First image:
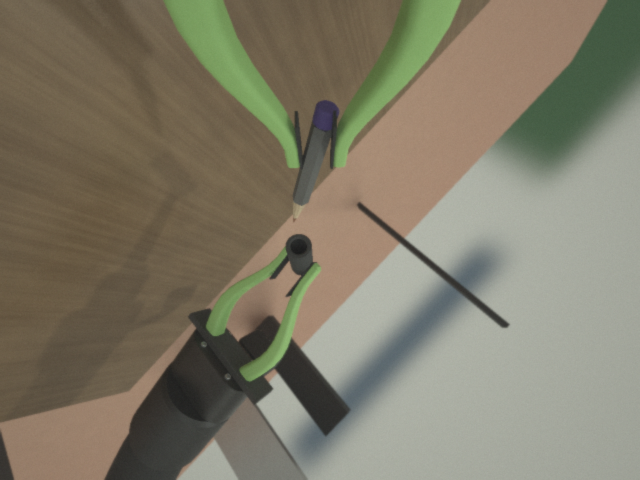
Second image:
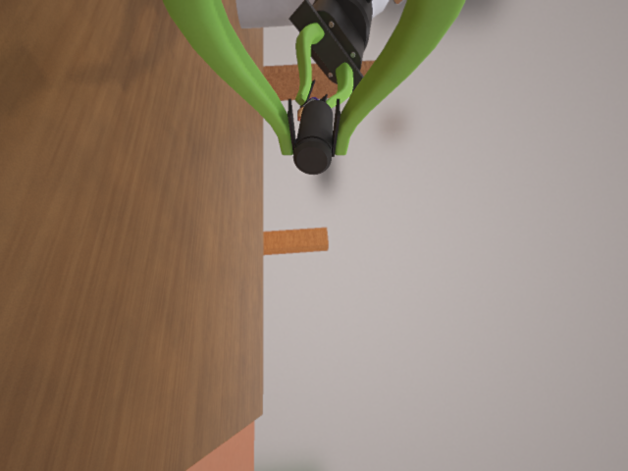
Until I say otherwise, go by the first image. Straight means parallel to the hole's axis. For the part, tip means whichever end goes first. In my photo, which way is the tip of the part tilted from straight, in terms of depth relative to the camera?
Toward the camera
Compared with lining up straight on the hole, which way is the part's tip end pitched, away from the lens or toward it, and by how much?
Toward the lens, 6°
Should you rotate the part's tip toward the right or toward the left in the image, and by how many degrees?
Toward the right, 16°
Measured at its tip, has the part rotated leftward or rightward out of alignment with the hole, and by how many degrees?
Leftward, 16°
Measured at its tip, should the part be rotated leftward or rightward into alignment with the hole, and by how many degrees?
Rightward, 16°
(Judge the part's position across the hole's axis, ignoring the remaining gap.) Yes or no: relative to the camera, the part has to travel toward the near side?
Yes
